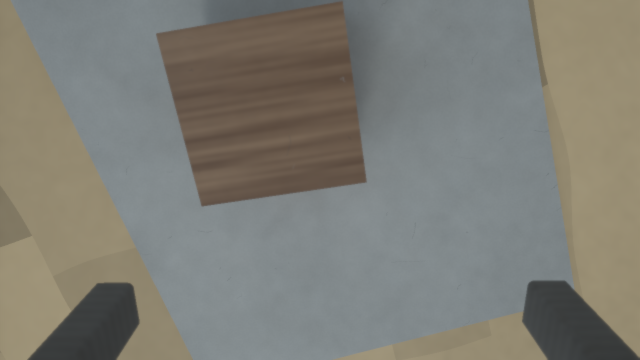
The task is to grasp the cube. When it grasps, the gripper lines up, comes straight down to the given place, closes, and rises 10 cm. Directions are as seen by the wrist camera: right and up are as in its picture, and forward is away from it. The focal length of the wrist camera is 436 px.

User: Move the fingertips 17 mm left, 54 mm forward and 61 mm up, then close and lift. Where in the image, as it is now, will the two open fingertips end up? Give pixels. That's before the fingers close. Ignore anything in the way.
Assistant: (151, 97) and (406, 94)

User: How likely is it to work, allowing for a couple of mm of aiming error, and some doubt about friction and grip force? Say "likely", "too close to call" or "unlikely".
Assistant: likely
